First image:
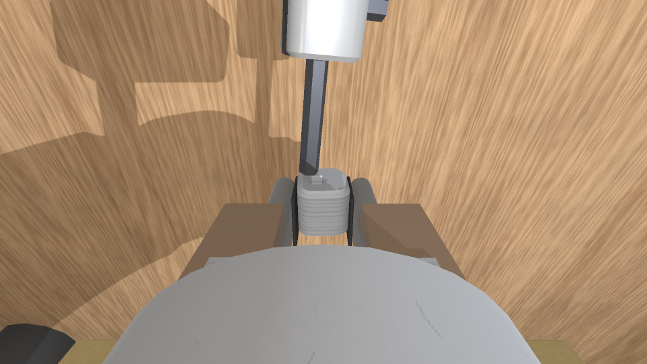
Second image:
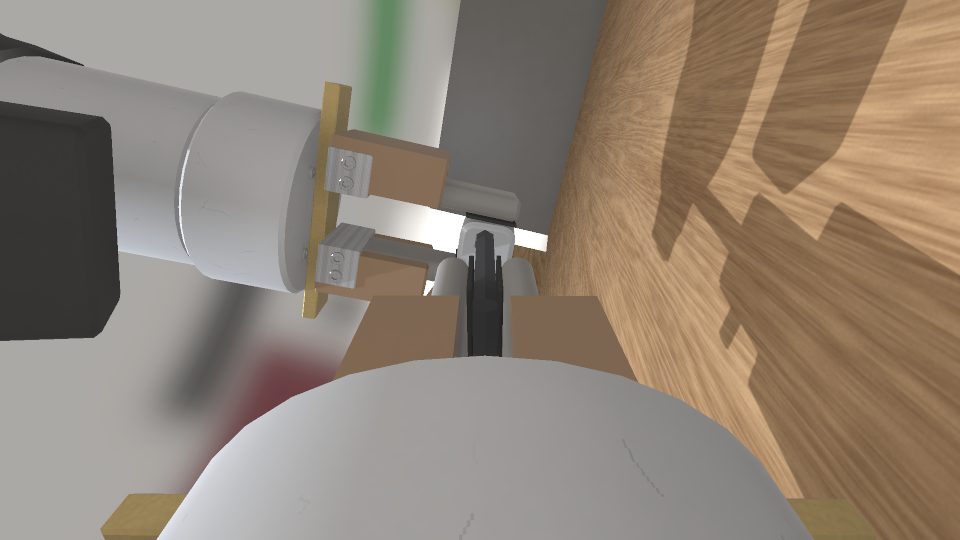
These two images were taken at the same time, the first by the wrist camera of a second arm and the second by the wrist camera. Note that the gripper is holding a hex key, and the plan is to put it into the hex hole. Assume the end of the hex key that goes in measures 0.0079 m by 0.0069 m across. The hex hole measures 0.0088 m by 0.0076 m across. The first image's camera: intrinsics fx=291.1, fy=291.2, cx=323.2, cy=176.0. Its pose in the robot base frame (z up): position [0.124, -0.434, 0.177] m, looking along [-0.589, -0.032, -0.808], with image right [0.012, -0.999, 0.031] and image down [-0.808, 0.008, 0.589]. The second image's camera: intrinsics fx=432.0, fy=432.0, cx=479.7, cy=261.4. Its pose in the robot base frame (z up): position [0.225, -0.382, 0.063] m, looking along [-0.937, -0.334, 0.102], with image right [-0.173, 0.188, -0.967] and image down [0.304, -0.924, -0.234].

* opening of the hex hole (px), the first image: (317, 180)
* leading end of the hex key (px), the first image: (308, 172)
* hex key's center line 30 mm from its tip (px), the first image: (314, 96)
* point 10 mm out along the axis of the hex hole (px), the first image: (317, 157)
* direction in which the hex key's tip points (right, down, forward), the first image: [-0.09, 0.90, 0.43]
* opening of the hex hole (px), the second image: (484, 243)
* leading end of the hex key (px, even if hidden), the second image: (485, 238)
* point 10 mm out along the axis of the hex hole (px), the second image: (483, 251)
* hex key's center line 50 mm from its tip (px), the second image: (484, 299)
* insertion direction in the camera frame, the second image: [0.04, -0.33, 0.94]
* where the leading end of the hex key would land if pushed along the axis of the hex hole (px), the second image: (485, 235)
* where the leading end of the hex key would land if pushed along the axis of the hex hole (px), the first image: (308, 180)
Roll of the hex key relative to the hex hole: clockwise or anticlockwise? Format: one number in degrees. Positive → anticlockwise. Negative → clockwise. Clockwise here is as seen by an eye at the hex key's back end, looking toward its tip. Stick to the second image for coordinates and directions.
+9.4
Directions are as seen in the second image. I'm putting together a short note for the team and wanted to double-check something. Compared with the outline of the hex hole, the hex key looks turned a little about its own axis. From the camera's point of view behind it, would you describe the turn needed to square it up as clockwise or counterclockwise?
Clockwise
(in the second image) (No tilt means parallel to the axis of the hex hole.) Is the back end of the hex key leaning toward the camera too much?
No
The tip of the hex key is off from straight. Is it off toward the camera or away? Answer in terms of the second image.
toward
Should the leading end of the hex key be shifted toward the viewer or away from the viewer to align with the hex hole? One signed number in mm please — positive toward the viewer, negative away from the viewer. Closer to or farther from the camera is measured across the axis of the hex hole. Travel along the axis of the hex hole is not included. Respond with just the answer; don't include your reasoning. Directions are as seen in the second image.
-3
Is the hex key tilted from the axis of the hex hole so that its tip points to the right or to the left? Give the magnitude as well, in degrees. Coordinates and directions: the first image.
left, 5.1°
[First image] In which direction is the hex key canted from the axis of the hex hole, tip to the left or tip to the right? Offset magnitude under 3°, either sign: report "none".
left
